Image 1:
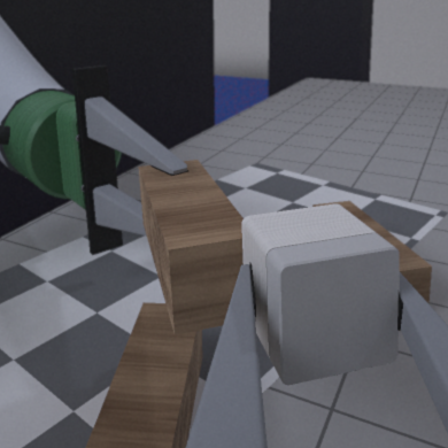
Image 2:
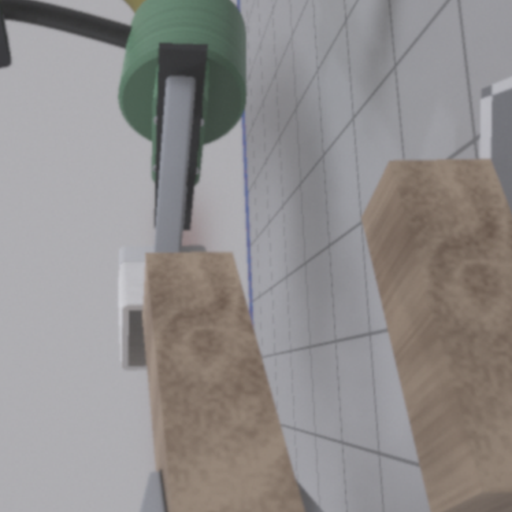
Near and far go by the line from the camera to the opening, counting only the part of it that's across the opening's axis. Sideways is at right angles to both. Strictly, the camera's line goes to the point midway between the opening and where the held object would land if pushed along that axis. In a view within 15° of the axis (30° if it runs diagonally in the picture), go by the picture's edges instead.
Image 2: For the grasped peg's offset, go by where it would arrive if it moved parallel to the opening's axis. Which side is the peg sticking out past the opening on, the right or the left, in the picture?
right
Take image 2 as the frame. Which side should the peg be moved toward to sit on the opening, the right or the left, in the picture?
left
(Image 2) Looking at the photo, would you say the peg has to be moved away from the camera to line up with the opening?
Yes
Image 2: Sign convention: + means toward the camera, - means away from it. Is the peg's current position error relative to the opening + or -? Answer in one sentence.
The error is +.
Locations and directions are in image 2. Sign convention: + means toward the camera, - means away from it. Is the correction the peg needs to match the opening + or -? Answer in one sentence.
The correction is -.
